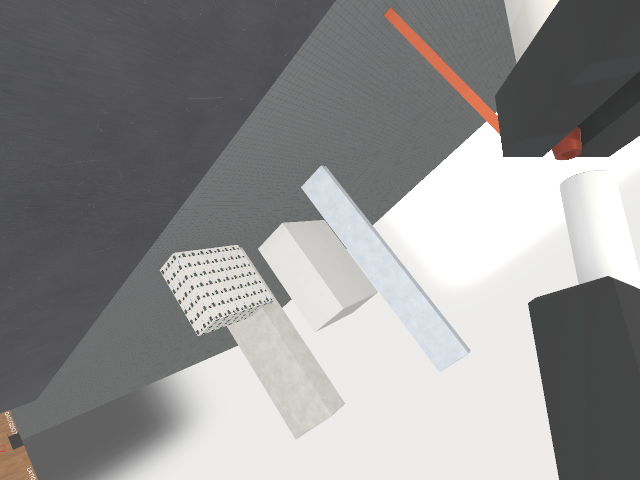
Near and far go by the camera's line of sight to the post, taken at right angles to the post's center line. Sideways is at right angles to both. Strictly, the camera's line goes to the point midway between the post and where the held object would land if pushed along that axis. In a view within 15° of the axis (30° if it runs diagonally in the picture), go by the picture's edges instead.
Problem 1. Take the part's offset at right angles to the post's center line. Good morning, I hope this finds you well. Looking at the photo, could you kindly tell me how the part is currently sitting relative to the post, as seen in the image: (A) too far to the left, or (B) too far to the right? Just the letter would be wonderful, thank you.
B
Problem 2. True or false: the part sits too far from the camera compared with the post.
True
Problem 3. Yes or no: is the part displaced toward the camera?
No
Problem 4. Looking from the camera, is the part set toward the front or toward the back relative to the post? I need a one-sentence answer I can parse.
It is set toward the back.
